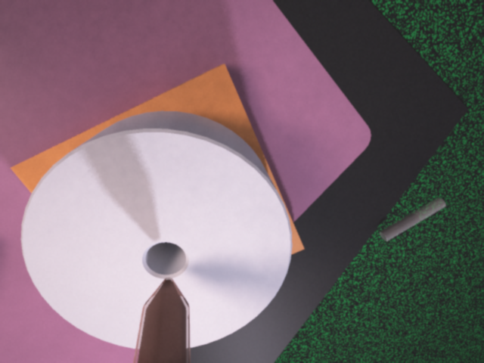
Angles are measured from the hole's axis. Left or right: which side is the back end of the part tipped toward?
Right
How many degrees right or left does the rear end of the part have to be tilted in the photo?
4° left.
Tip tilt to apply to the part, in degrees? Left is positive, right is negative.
-4°
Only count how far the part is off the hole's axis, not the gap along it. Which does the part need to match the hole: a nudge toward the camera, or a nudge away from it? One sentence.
It needs a nudge toward the camera.
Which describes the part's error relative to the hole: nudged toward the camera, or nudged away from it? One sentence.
It's nudged away from the camera.
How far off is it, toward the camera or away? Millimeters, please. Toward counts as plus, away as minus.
-2.6 mm
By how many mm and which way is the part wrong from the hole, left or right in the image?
3.4 mm right
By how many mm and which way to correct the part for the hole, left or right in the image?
3.4 mm left
